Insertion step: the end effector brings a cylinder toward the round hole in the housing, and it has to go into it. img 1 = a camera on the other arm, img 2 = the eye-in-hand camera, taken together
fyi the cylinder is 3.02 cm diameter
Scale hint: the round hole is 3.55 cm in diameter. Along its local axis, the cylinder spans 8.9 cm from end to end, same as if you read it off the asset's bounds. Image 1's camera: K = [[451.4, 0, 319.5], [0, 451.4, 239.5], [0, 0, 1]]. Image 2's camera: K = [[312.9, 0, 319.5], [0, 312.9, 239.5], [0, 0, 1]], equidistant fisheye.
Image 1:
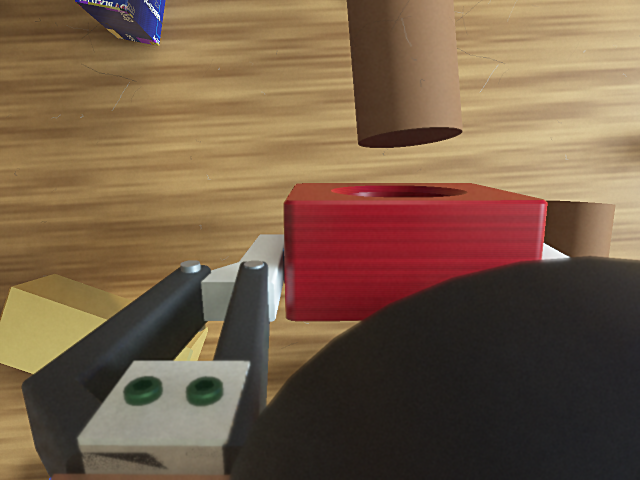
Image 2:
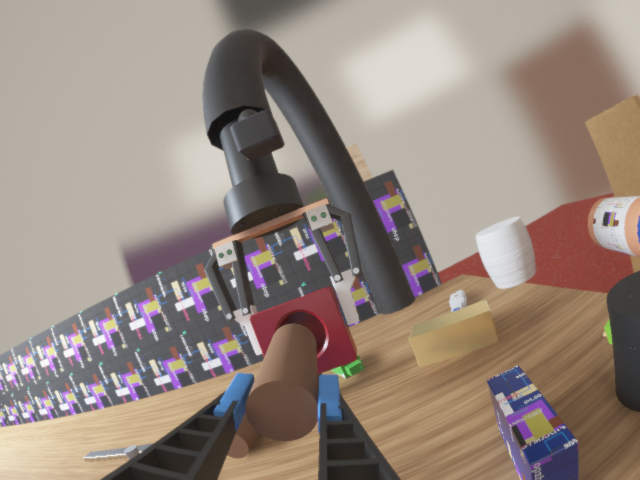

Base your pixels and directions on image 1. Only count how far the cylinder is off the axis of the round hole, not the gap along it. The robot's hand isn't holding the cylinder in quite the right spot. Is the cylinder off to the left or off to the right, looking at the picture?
It's off to the right.

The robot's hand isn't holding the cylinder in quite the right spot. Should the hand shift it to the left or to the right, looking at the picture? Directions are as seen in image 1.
It should shift it to the left.

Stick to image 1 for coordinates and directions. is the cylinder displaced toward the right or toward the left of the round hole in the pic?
toward the right

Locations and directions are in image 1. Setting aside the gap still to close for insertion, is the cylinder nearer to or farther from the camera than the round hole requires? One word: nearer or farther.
farther

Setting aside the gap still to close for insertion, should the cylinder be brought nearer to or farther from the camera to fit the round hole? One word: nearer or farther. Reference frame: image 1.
nearer

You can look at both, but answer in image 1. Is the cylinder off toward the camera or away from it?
away

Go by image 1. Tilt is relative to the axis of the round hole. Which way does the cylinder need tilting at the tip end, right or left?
Left

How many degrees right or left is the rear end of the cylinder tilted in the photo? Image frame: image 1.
6° left.

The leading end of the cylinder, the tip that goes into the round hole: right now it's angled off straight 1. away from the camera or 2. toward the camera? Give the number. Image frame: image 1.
2
